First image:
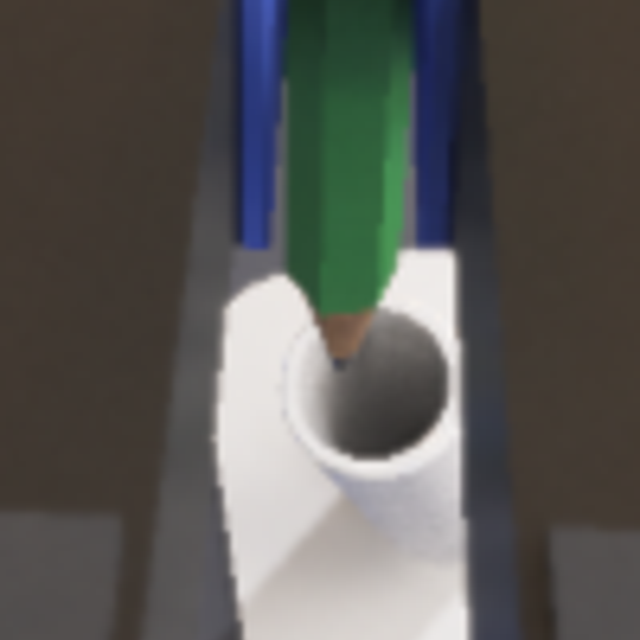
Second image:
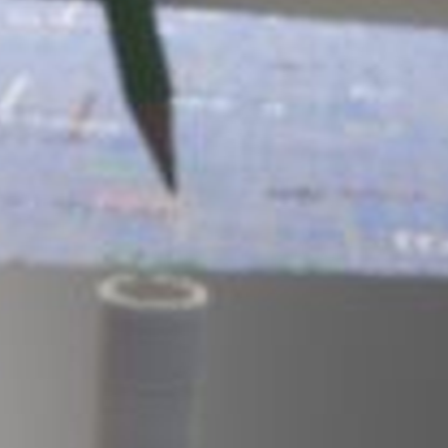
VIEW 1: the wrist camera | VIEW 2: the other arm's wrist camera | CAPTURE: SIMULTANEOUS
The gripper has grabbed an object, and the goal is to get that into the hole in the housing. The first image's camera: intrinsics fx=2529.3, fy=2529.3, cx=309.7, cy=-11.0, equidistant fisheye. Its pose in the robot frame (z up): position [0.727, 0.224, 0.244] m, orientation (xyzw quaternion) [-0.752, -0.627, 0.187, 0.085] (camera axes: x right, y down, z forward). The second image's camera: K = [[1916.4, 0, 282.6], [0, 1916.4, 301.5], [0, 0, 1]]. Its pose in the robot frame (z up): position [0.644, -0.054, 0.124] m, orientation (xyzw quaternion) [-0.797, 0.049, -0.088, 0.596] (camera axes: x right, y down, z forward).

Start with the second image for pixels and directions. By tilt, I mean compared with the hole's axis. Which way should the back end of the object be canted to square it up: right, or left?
It should be canted right.
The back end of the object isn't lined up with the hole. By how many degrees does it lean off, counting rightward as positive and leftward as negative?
-17°
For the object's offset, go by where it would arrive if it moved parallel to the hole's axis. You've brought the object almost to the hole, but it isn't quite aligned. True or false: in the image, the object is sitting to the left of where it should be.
False
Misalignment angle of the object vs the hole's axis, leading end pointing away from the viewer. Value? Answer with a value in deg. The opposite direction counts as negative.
-10
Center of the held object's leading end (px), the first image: [340, 367]
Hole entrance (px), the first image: [373, 384]
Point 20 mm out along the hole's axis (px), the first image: [330, 324]
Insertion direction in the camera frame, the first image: [0.17, 0.36, 0.92]
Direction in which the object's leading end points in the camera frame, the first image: [0.00, 0.63, 0.78]
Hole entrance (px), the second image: [153, 290]
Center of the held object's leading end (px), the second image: [173, 195]
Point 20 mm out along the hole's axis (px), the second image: [163, 150]
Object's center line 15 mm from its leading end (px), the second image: [147, 89]
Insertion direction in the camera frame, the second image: [-0.08, 0.96, 0.27]
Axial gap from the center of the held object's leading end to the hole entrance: 14 mm
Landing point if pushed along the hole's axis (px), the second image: [166, 292]
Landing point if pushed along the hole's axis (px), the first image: [368, 405]
